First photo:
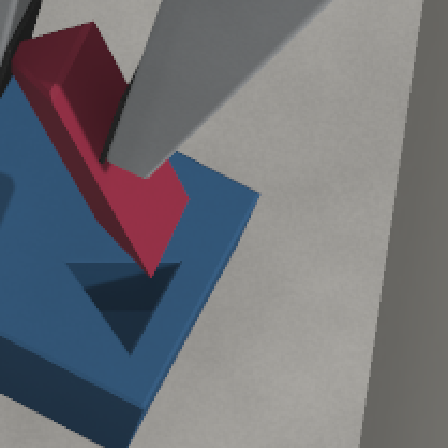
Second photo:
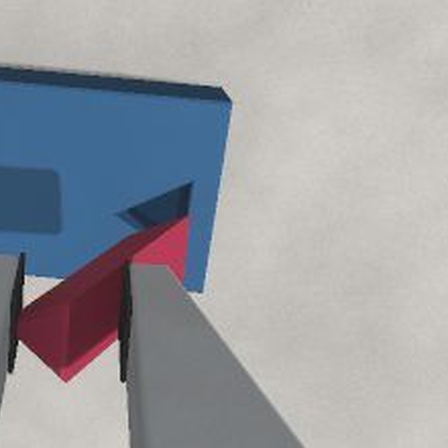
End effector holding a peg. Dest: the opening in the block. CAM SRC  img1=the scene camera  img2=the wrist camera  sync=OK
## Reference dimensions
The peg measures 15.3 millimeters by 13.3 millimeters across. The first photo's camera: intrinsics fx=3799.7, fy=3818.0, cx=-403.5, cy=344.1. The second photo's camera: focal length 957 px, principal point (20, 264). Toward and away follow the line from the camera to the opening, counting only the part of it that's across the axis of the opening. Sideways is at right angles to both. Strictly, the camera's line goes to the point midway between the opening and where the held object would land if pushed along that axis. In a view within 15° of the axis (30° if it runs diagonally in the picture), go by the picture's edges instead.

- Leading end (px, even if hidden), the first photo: (147, 235)
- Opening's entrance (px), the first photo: (124, 291)
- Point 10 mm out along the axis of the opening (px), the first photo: (135, 266)
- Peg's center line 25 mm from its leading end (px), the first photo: (100, 150)
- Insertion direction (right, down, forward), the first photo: [-0.04, 0.40, 0.91]
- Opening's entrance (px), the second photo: (162, 219)
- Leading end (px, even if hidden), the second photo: (168, 243)
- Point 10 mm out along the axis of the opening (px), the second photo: (165, 233)
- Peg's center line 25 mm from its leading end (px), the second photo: (114, 284)
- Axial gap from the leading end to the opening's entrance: 20 mm
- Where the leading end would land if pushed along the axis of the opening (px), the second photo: (162, 215)
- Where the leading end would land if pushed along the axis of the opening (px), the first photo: (127, 287)

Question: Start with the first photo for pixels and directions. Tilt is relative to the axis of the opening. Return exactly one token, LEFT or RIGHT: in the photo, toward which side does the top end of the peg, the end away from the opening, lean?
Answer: LEFT

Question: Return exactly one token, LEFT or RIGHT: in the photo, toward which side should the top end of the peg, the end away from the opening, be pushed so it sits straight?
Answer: RIGHT

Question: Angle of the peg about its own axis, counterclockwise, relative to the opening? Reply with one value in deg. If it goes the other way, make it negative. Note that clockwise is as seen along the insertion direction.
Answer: 2

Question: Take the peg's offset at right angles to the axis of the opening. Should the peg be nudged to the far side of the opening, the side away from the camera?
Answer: No
